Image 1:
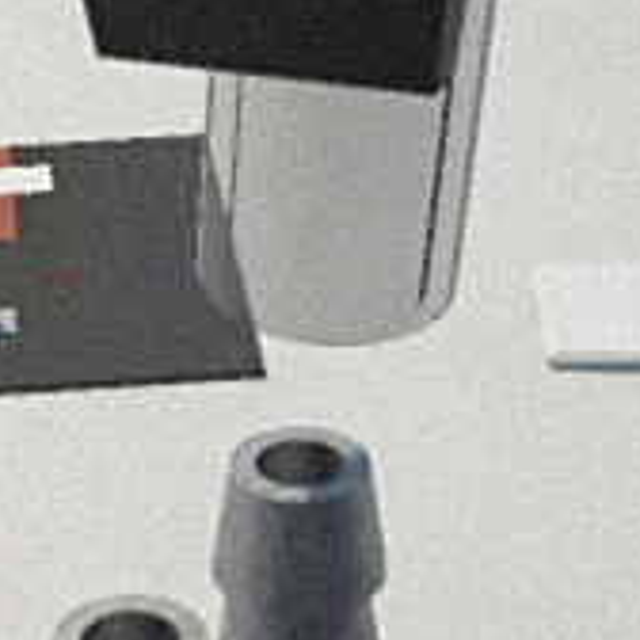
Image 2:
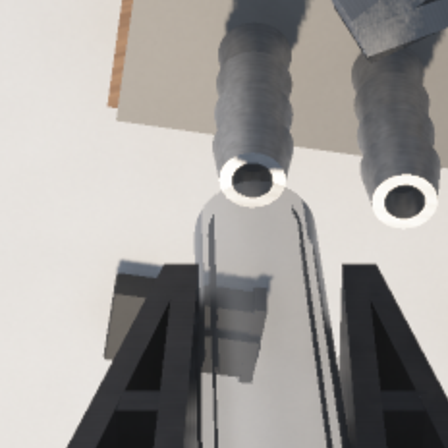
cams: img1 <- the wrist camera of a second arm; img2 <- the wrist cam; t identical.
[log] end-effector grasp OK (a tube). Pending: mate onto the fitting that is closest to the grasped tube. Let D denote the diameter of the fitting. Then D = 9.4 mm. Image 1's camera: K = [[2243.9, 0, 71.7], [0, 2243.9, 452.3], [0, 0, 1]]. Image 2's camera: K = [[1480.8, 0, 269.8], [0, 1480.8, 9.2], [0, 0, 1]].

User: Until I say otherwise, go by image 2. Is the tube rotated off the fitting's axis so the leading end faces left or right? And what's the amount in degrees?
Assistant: Left, 3.1°
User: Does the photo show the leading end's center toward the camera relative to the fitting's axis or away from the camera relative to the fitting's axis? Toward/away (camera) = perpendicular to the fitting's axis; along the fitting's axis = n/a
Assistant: Toward
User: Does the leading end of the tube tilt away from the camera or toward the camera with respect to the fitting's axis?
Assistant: Away
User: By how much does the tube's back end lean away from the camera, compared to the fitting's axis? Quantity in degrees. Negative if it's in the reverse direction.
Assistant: -5.0
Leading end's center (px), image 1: (326, 277)
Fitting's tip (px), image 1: (300, 463)
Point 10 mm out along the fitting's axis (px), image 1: (302, 292)
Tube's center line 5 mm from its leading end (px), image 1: (334, 188)
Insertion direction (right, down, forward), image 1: [0.04, 0.85, 0.53]
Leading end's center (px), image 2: (255, 232)
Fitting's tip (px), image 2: (252, 180)
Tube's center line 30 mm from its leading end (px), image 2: (271, 419)
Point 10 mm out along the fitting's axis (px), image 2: (251, 235)
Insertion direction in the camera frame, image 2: [0.00, -0.47, 0.88]
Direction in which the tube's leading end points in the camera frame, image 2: [-0.06, -0.40, 0.92]
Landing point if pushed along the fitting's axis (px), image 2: (256, 170)
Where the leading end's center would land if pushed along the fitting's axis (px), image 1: (322, 471)
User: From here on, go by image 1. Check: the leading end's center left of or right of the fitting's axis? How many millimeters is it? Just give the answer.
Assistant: Right, 1 mm
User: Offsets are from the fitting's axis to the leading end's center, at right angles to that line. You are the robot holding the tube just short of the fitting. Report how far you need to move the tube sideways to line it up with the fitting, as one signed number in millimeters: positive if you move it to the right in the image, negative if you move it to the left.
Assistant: -1 mm
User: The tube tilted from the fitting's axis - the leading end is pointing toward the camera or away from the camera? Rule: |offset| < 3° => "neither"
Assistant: Away
